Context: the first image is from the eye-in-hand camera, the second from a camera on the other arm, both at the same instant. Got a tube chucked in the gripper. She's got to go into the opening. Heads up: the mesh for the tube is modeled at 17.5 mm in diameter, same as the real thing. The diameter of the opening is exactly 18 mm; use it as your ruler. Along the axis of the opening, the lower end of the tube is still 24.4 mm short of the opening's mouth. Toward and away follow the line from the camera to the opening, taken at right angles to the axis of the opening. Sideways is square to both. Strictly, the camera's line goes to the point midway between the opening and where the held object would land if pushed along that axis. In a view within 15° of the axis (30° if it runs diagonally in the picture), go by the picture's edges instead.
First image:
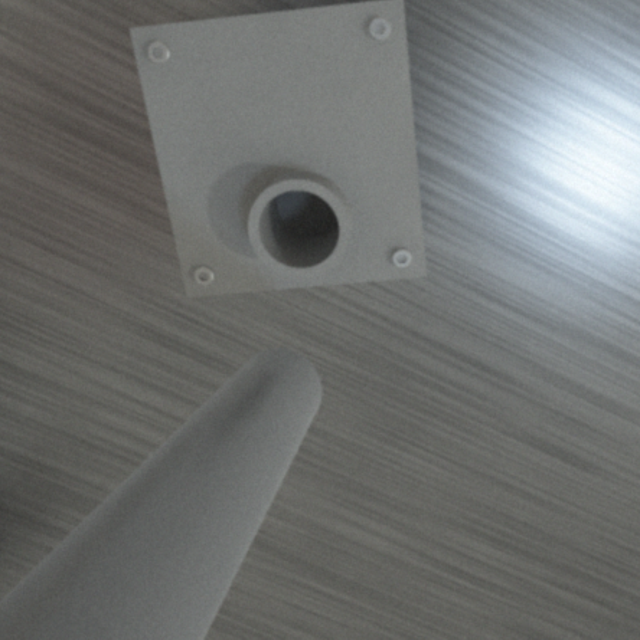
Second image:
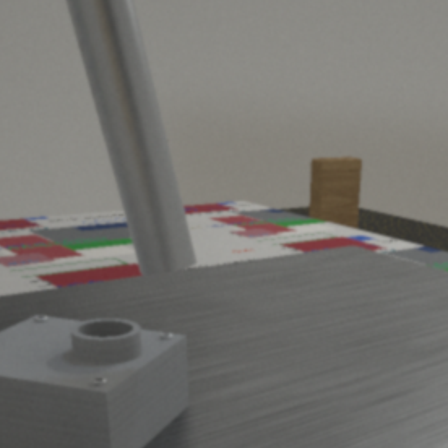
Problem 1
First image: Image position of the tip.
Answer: (279, 389)
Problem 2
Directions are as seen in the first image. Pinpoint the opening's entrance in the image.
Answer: (299, 230)
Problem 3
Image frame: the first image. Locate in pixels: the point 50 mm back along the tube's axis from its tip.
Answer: (203, 493)
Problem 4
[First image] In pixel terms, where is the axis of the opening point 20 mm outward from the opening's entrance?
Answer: (285, 258)
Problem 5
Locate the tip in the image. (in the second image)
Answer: (169, 267)
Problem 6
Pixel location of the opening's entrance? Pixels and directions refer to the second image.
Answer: (105, 328)
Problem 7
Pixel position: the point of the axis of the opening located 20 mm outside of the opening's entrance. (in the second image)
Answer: (100, 269)
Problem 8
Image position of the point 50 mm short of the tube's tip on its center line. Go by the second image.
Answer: (123, 90)
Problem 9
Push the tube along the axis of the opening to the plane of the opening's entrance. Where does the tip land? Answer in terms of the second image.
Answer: (172, 343)
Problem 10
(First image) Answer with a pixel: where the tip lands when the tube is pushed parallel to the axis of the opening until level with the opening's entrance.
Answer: (295, 339)
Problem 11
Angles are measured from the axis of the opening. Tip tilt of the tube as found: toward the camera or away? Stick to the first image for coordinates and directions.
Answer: As found, the tip is tilted 11° away from the camera.
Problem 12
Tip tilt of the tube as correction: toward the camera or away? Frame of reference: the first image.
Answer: As correction, the tip should be tilted 11° toward the camera.
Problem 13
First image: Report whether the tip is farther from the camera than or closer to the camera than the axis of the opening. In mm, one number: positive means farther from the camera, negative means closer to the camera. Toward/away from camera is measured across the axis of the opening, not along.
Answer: +25.6
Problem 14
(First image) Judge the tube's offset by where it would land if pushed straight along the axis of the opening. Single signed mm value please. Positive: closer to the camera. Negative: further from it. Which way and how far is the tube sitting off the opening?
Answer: -25.6
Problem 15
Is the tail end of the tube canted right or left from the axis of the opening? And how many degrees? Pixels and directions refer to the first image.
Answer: Left, 7°
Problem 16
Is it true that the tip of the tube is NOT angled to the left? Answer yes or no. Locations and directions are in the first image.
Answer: yes
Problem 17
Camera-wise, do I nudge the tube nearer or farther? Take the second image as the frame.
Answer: farther
